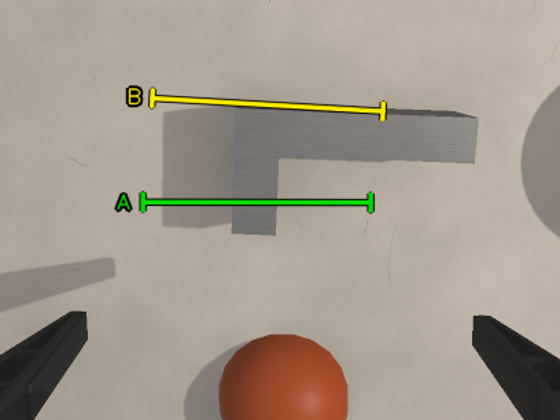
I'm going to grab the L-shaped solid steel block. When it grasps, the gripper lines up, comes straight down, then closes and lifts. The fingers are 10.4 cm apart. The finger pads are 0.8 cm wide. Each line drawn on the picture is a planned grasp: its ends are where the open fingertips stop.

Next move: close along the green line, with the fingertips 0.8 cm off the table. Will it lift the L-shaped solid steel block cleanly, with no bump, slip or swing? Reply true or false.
true
